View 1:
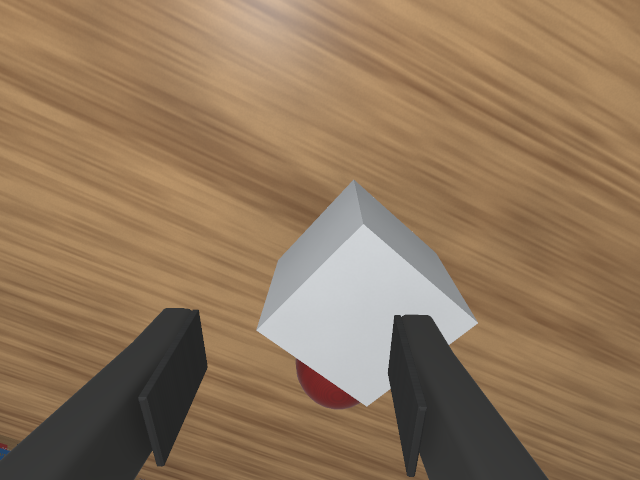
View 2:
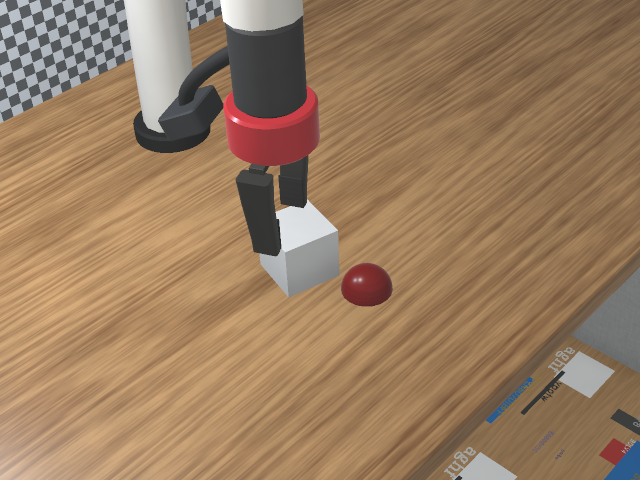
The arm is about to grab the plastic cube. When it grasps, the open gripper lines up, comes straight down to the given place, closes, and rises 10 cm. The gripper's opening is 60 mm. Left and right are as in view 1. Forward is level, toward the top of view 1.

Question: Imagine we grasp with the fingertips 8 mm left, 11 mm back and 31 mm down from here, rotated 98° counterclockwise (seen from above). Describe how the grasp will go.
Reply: It slips out as the fingers close.

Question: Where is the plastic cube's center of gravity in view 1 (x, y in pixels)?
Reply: (359, 285)
